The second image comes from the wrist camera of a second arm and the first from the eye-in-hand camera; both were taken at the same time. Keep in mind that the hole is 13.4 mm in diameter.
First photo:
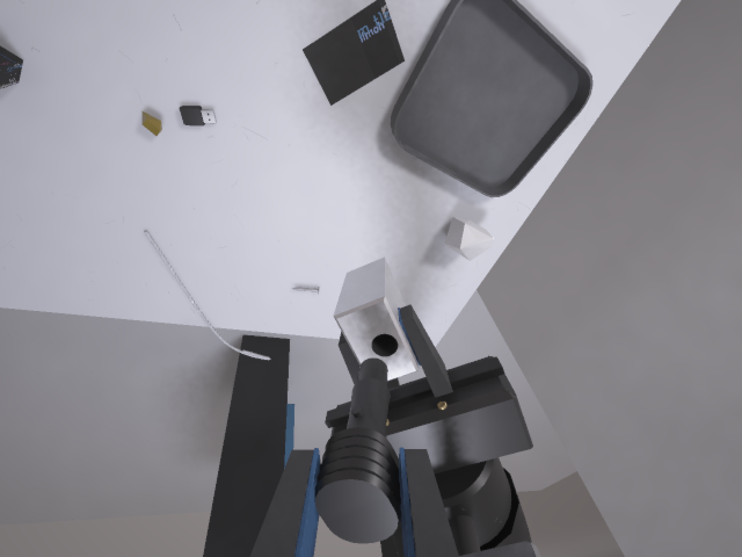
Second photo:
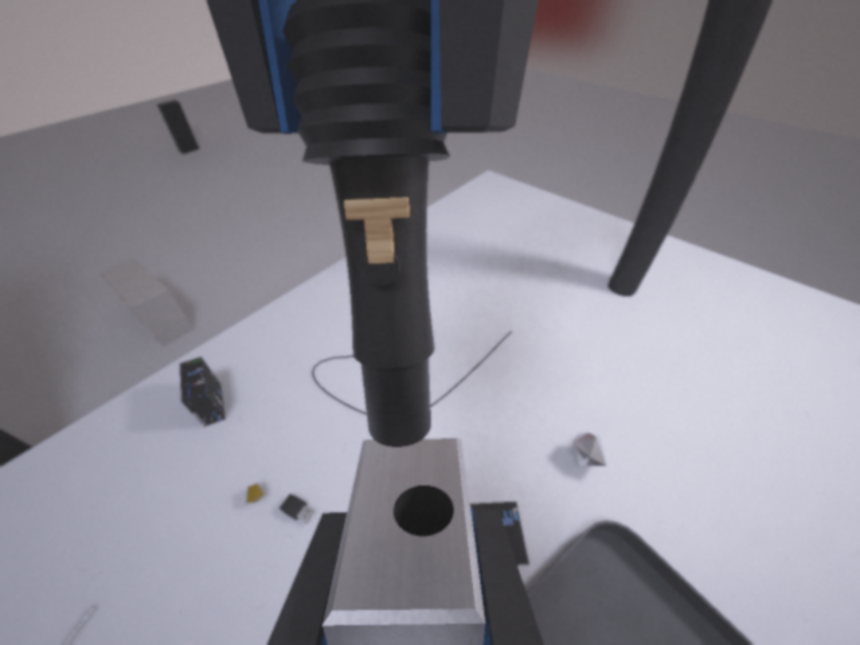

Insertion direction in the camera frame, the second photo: [0.02, 0.90, 0.44]
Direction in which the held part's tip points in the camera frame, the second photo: [0.04, 0.92, 0.39]
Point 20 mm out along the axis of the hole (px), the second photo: (421,437)
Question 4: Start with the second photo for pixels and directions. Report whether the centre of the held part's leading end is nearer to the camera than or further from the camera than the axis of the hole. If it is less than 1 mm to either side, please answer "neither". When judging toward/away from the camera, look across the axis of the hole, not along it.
Further
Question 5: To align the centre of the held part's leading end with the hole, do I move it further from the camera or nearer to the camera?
Nearer
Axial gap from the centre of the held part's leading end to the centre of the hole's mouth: 21 mm
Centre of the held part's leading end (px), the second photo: (400,428)
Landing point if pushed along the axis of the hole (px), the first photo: (375,344)
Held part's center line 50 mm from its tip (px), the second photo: (378,150)
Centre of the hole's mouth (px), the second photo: (423,508)
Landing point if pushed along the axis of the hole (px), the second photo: (404,500)
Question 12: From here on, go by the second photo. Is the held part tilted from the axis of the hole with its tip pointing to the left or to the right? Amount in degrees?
Right, 1 deg
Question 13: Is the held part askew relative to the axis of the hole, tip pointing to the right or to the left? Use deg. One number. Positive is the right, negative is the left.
1
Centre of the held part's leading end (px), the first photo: (373,369)
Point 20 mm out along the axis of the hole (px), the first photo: (384,369)
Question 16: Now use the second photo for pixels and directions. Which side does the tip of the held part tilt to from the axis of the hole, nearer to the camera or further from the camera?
Nearer
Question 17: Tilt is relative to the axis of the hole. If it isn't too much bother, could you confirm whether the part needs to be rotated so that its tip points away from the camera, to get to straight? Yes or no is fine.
Yes
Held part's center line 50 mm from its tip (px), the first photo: (362,464)
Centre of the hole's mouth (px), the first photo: (384,345)
